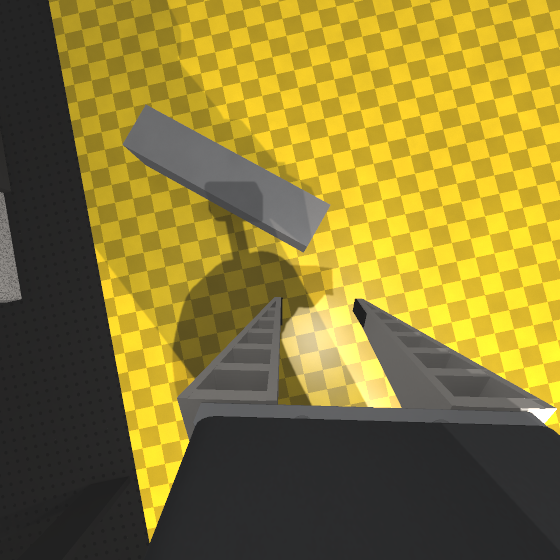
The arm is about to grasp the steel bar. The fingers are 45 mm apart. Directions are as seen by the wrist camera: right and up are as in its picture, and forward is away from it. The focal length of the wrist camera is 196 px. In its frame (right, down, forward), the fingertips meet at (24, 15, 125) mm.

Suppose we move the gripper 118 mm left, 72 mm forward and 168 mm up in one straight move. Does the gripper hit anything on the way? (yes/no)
yes

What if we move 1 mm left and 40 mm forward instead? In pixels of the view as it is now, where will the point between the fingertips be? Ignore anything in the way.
(307, 298)

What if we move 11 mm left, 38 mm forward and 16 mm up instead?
(295, 279)
